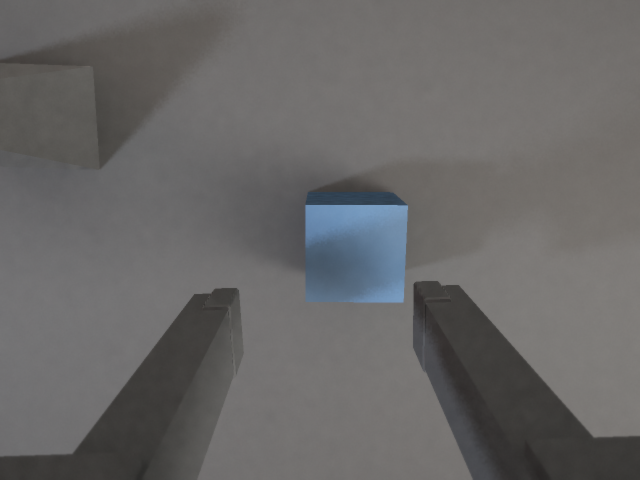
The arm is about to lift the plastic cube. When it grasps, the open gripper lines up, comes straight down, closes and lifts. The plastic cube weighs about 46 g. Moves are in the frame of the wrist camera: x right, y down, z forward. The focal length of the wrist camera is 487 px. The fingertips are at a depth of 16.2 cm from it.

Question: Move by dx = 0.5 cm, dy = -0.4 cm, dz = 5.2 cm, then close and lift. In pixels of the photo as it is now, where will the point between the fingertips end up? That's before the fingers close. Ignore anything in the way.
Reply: (336, 290)

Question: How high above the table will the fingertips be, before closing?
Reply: 0.8 cm

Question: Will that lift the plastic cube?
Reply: Yes.
